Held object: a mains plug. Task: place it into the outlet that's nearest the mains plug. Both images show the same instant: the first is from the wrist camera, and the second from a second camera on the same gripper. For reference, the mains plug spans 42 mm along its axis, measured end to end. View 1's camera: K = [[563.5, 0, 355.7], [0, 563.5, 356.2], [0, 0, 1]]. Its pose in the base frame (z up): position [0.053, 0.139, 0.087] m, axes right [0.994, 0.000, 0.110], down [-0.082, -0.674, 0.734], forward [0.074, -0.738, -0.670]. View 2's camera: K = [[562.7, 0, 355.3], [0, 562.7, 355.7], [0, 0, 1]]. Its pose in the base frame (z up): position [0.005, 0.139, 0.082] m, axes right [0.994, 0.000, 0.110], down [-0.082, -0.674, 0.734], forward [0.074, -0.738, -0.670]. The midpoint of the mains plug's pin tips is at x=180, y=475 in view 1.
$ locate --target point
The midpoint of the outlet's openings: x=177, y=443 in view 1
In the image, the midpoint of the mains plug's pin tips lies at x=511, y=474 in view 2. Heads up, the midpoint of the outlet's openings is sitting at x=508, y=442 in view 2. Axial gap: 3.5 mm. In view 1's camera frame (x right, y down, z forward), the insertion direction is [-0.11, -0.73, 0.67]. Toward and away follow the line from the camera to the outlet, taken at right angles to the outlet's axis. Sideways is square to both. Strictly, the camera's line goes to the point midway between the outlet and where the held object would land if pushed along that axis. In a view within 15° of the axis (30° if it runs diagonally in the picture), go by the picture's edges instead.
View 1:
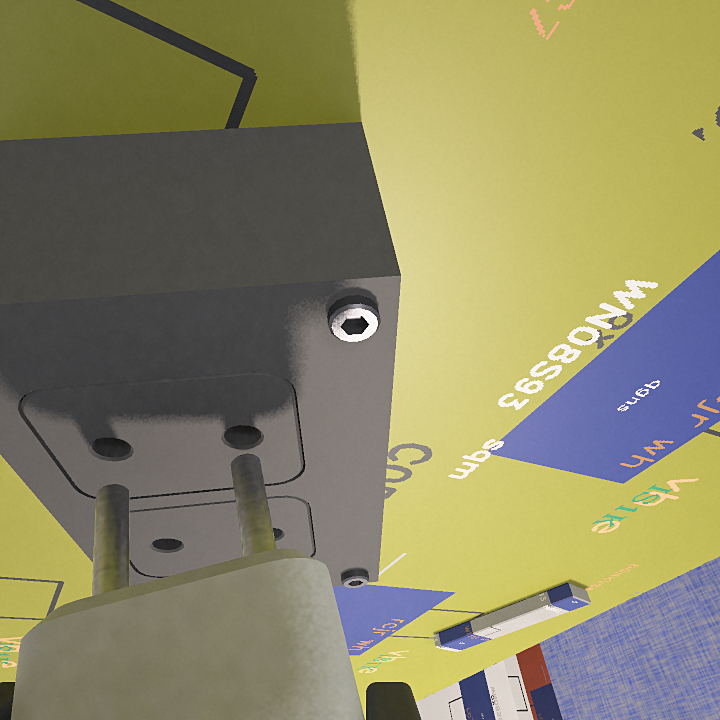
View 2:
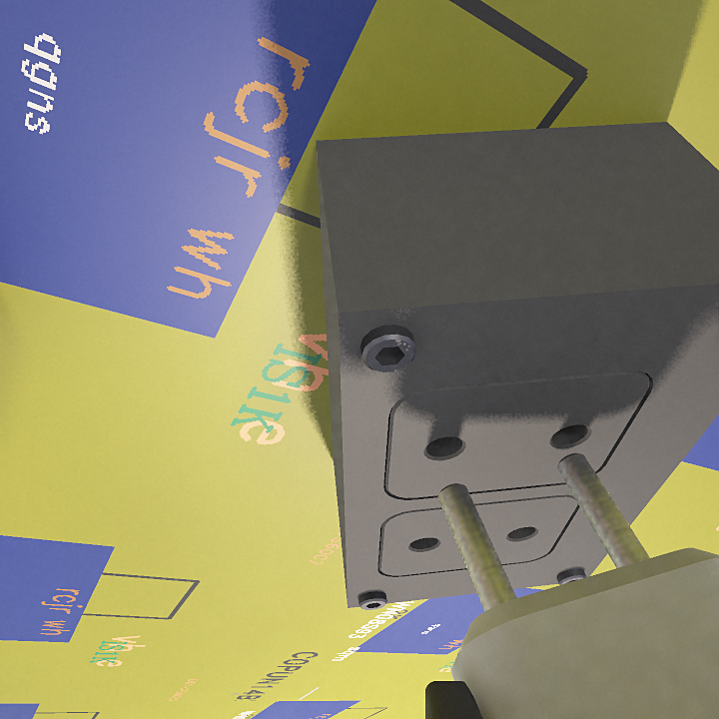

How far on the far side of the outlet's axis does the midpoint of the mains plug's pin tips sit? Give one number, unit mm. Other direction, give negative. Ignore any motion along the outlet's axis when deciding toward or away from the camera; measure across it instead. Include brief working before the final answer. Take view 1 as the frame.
View 1: tip at x=180, y=475, outlet at x=177, y=443
View 2: tip at x=511, y=474, outlet at x=508, y=442
Let g be the gap along the axis, d the offset away from view 1's camera, and s the offset to the right in view 1
s ≈ 0.9 mm
In view 1 it looks 4.5 mm out along the axis: 0.83 g + 0.56 d = 4.5
In view 2 it looks -1.1 mm across the axis (right is positive): -0.61 d + 0.79 s = -1.1
Solving: g = 3.4 mm, d = 3.0 mm
Final answer: +3.0

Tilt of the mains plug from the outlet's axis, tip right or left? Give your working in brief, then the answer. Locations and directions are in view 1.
Tip at x=180, y=475
30 mm back along its center line: x=196, y=701
If it were straight, that would be at x=153, y=711
The difference has a component of 42.2 px right
At about 9.37 px/mm, that's 42.2 / 9.37 = 4.5 mm
Its rear end leans asin(4.5 / 30) = 9° that way, so its tip points left
Final answer: left

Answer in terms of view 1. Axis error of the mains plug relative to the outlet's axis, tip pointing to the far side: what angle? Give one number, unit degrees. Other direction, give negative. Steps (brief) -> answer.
If it were straight, the mains plug would be seen about 59° from end-on
It's seen about 57° from end-on
Its rear end leans 59 - 57 = 2° to the near side, so its tip points to the far side
Final answer: +2

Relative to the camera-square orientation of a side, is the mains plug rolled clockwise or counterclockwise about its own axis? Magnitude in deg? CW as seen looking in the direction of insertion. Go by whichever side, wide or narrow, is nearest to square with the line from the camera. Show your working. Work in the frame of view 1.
Across its tip, its midline runs from x=97, y=494 to x=258, y=457
Square to the camera, that would run from x=93, y=486 to x=259, y=464
So it's rolled about 11° counterclockwise
Final answer: 11 degrees counterclockwise

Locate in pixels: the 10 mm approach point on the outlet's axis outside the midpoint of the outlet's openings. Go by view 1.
x=169, y=505

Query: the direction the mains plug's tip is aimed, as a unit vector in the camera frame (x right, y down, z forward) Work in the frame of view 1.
[-0.27, -0.71, 0.65]

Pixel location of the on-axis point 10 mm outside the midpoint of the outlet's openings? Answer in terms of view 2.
x=529, y=504

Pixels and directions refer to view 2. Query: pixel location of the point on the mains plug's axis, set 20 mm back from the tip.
x=583, y=611

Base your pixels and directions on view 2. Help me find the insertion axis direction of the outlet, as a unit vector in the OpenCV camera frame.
[-0.11, -0.73, 0.67]

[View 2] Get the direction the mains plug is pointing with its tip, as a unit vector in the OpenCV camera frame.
[-0.27, -0.71, 0.65]

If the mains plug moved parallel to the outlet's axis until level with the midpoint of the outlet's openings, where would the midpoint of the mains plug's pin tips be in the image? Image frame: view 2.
x=504, y=454

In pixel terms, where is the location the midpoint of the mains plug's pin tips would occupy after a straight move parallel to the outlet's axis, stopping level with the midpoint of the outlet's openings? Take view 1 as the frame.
x=182, y=455
